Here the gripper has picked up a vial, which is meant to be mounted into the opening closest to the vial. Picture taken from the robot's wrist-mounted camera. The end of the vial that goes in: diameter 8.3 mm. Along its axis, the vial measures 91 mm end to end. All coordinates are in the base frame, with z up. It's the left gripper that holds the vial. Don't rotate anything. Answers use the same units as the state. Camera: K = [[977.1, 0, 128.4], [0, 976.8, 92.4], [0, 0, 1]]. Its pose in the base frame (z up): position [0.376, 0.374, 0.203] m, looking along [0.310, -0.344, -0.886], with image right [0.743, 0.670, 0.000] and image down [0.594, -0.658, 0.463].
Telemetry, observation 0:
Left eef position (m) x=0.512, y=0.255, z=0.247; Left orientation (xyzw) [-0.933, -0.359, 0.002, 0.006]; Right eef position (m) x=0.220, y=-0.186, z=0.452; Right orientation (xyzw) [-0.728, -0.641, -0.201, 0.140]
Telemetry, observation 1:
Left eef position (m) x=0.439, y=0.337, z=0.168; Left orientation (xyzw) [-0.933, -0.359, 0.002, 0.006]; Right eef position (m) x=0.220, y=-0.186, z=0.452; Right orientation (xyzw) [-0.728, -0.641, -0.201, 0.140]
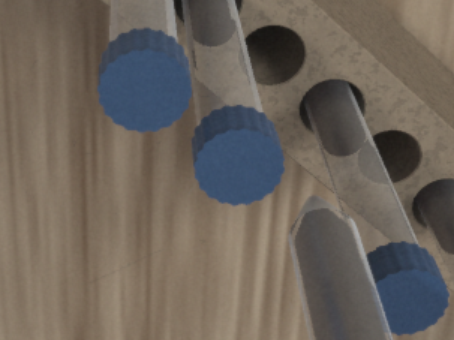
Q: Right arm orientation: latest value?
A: [-0.728, -0.641, -0.201, 0.140]
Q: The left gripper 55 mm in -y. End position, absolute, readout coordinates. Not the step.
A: x=0.439, y=0.282, z=0.168
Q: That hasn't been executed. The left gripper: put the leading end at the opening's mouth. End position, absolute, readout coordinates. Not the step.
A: x=0.439, y=0.338, z=0.126
